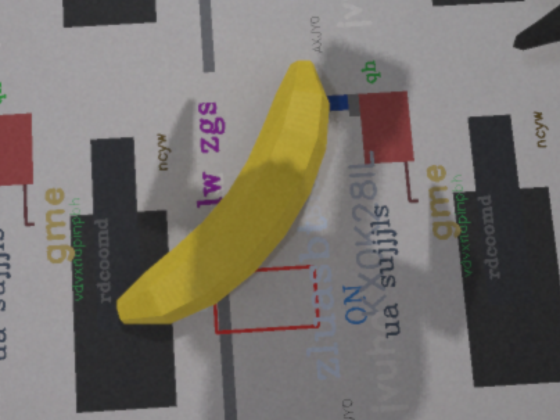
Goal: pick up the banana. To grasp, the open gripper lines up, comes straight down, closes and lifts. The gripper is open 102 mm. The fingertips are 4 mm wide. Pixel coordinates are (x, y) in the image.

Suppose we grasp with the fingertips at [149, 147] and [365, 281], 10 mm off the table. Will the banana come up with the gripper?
Yes.
